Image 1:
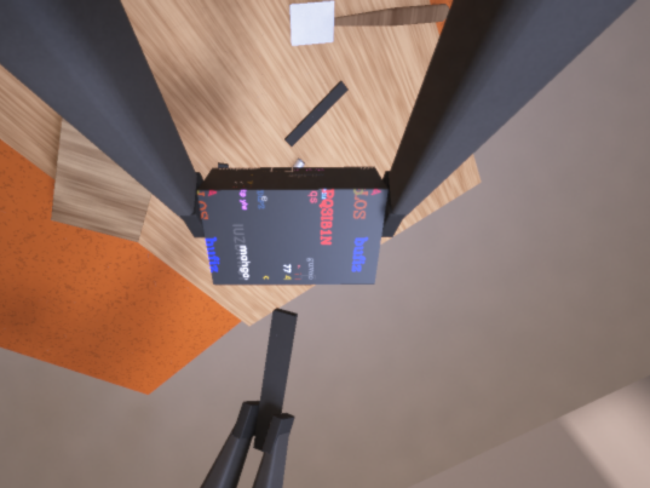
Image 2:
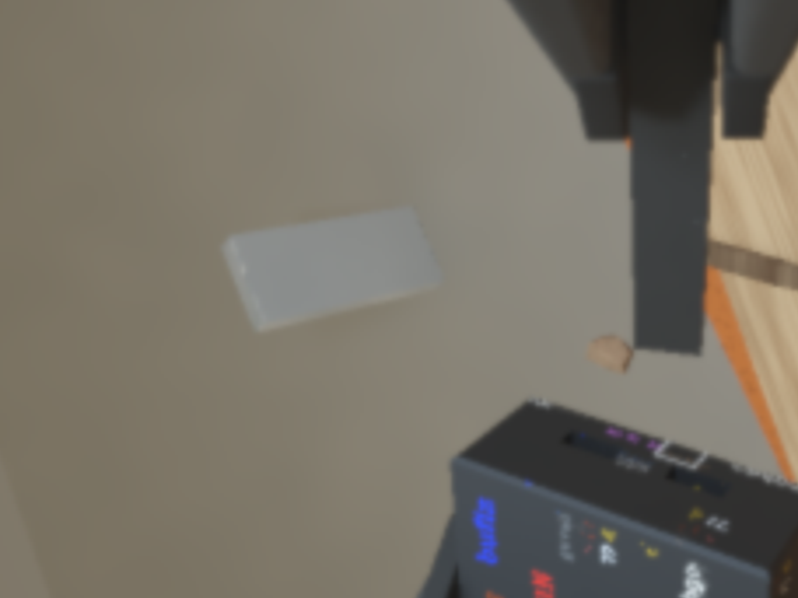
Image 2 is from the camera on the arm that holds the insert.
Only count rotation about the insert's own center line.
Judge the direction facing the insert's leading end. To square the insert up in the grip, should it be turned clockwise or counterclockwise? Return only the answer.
clockwise
